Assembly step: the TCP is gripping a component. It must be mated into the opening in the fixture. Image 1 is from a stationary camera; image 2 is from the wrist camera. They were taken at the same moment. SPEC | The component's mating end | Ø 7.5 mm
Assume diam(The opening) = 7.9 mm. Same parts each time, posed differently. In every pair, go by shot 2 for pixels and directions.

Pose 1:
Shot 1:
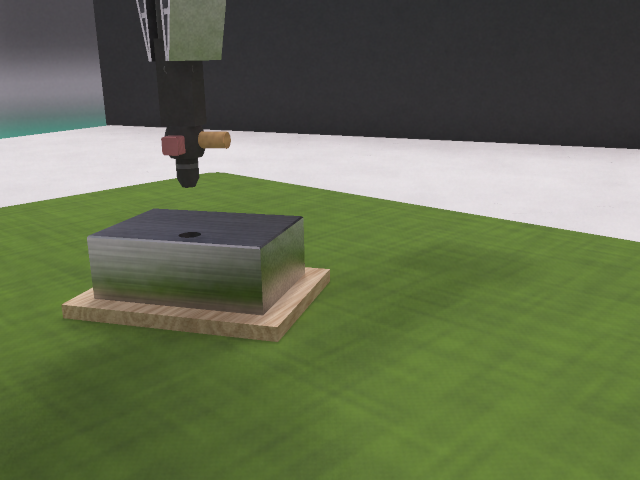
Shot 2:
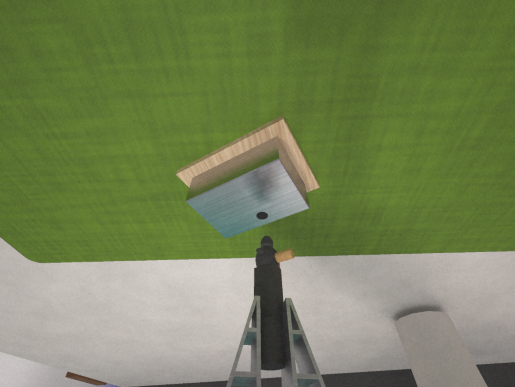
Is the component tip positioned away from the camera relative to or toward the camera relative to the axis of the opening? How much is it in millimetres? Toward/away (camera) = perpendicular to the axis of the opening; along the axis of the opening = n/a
0.6 mm away
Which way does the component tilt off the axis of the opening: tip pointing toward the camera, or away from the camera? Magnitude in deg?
0 degrees
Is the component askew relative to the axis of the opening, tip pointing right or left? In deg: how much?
0 degrees
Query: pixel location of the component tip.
(266, 237)
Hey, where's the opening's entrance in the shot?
(262, 215)
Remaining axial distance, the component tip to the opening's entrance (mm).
17.6 mm

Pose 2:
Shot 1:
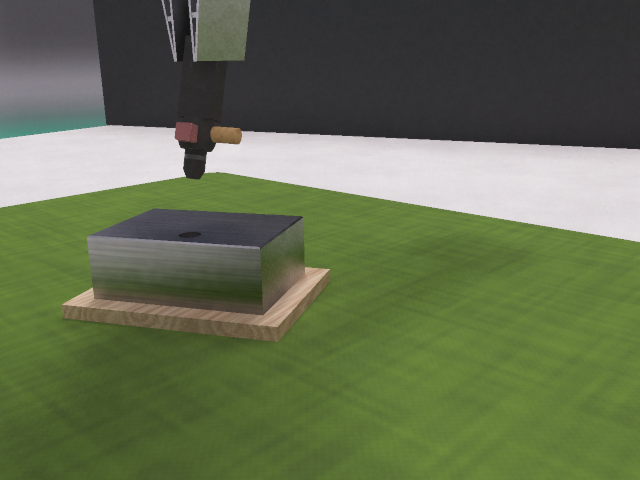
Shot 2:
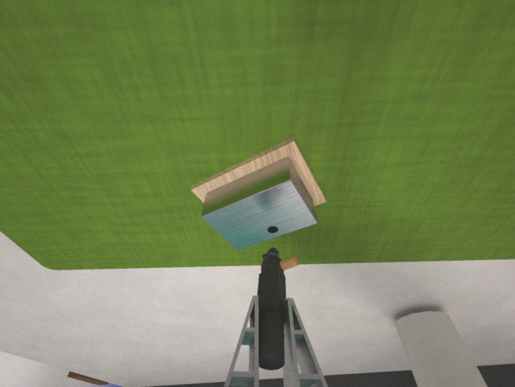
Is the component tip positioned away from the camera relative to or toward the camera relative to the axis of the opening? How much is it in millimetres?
3.6 mm toward
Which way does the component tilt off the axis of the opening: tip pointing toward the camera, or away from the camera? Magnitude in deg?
15 degrees away
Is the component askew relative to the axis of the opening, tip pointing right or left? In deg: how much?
3 degrees right
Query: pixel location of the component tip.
(273, 250)
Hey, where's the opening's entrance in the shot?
(272, 229)
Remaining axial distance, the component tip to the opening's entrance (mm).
19.2 mm

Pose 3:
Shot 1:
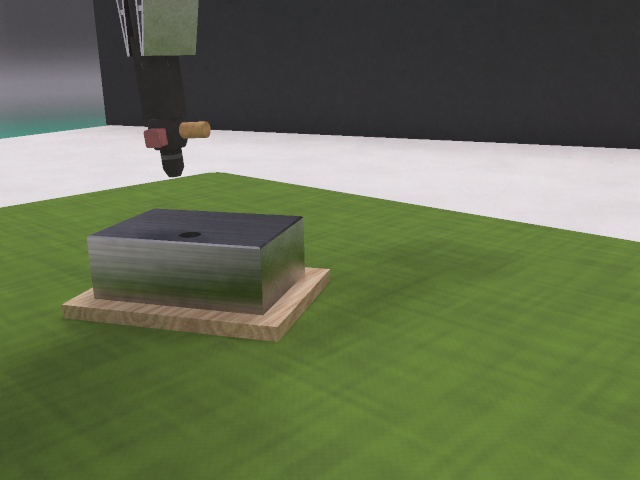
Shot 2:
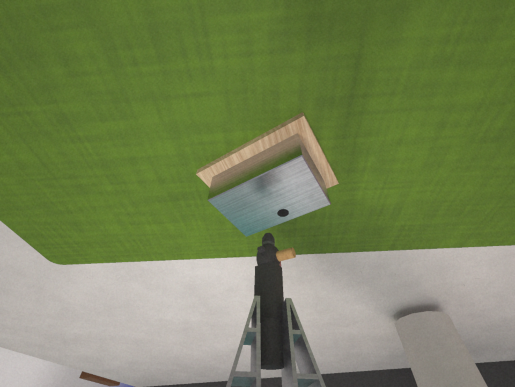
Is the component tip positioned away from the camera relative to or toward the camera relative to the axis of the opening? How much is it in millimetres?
2.8 mm toward
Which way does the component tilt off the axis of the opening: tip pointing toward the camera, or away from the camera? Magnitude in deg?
4 degrees toward
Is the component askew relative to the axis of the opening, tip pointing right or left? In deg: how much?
2 degrees right
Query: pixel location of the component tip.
(268, 234)
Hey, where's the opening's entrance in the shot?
(283, 213)
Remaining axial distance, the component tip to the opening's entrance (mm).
19.4 mm
